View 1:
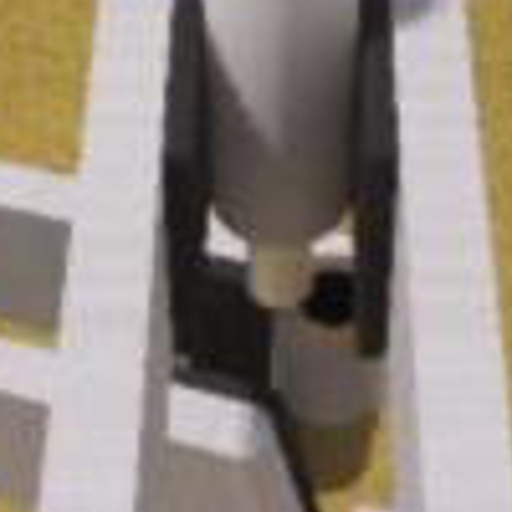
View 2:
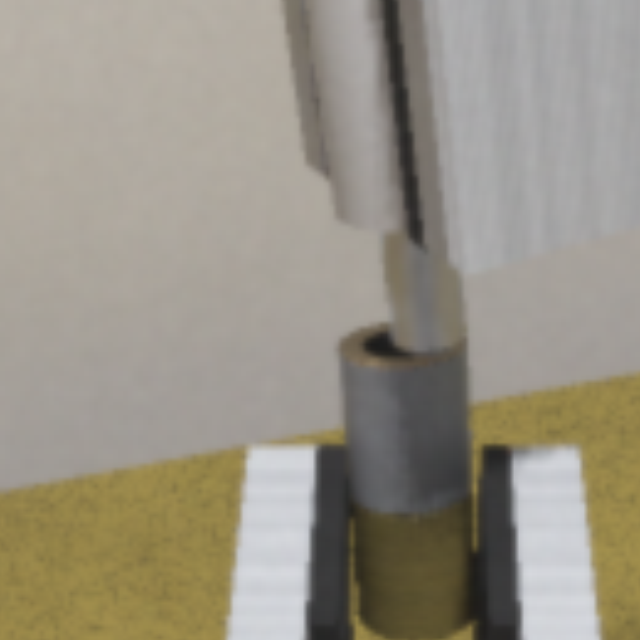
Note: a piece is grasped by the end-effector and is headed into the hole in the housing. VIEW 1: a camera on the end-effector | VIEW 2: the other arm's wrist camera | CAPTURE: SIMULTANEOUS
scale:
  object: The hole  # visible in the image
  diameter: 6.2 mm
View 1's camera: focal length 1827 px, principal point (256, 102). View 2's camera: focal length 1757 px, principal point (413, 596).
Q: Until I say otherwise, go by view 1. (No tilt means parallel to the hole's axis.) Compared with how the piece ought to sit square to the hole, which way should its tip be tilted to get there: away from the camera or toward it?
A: Away from the camera

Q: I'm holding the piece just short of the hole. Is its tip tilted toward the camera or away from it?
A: Toward the camera.
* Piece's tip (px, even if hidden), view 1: (279, 289)
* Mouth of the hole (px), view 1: (333, 297)
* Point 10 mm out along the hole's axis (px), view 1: (339, 223)
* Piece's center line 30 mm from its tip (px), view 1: (280, 15)
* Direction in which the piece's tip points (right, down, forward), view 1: [0.01, 0.74, 0.67]
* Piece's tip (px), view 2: (430, 344)
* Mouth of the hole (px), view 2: (402, 344)
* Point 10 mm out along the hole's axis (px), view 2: (395, 216)
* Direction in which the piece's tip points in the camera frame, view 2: [0.11, 0.84, 0.54]
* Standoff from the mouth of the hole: 1.4 mm
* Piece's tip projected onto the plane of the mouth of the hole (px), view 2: (431, 362)
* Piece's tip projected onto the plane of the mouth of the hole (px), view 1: (279, 299)
